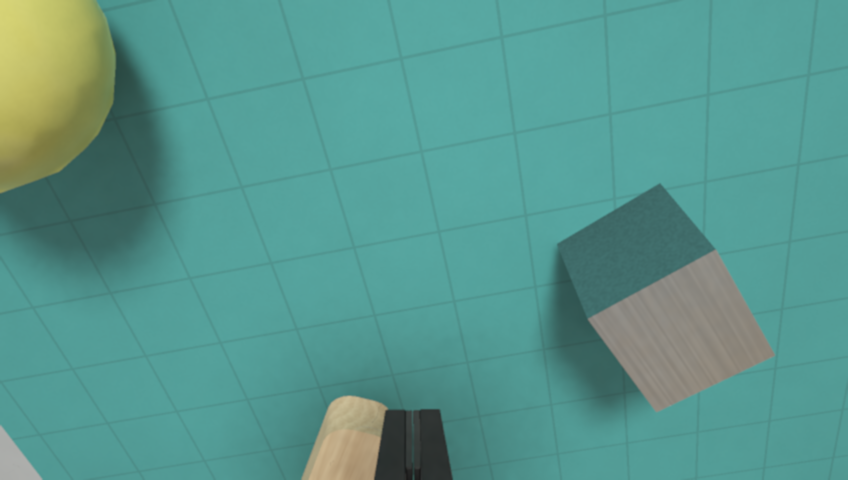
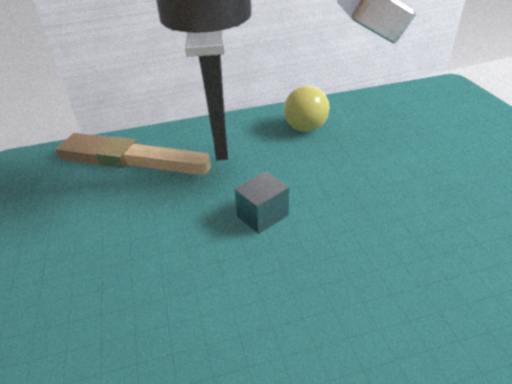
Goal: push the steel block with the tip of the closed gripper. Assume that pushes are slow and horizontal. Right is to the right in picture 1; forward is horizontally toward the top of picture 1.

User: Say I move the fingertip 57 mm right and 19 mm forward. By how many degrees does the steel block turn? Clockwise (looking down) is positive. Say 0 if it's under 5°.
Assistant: -37
